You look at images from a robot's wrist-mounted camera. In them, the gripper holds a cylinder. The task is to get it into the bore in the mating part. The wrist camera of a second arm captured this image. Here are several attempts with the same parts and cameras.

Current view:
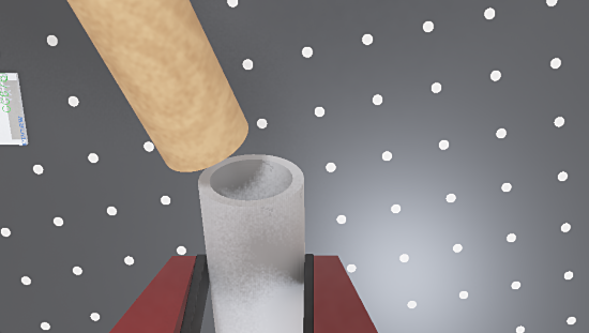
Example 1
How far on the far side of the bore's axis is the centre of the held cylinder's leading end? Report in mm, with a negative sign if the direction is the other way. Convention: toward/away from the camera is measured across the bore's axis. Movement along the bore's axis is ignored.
-6.9

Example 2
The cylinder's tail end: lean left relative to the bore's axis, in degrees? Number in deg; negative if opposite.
+19

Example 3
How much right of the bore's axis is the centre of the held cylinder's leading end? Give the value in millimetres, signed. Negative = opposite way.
-7.5

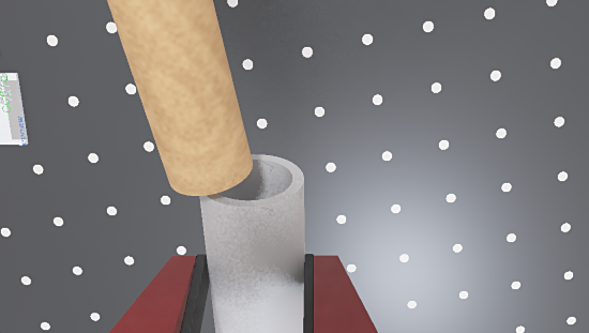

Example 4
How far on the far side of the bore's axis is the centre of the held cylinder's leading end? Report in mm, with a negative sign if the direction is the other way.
-2.5

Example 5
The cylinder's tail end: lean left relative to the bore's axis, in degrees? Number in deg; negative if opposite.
+9

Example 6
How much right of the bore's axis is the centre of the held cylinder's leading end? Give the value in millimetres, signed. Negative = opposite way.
-7.3
